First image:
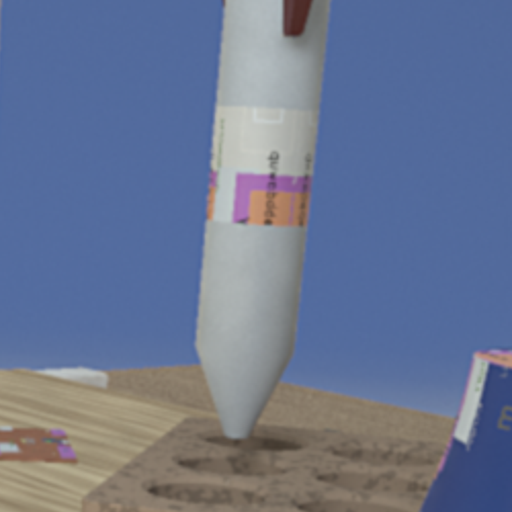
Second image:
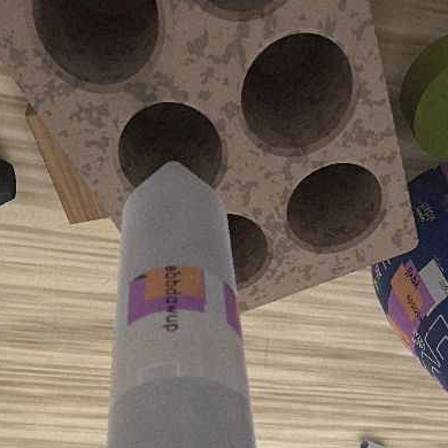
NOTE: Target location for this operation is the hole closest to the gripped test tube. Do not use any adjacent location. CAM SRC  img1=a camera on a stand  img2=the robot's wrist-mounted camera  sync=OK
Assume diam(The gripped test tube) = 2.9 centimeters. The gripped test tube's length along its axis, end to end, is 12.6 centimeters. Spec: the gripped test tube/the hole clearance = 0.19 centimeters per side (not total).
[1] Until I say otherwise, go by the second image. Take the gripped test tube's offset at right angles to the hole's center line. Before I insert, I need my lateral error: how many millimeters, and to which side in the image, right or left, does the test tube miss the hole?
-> 0.8 mm, right
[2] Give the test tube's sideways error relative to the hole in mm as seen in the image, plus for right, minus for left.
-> +0.8 mm
